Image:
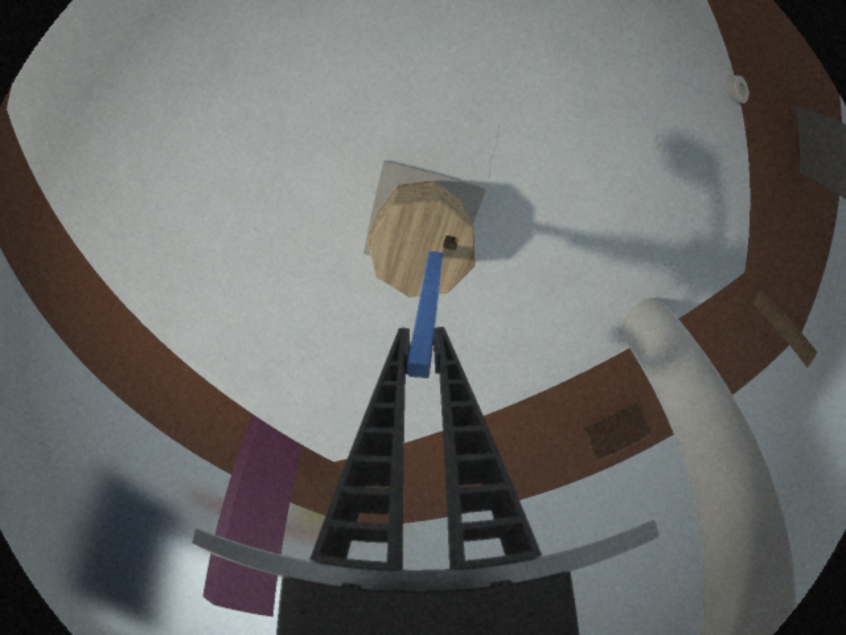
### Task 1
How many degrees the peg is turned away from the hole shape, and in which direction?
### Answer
16.2° counterclockwise

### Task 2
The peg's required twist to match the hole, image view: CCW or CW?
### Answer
CW

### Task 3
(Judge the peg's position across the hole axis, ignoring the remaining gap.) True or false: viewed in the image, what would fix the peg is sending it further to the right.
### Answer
True

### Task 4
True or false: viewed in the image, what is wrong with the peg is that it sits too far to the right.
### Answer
False

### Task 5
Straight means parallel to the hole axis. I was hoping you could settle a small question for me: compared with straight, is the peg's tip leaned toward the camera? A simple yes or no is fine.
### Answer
Yes

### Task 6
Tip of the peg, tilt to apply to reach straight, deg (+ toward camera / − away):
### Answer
-1.5°

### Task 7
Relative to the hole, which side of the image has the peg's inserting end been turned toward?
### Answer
Right

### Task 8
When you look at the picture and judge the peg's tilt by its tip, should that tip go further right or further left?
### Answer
The tip should go further left.

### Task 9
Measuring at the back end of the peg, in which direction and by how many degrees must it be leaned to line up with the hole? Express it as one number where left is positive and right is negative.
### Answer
-7.4°

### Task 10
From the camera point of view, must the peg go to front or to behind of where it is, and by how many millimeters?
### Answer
To front, 3.5 mm
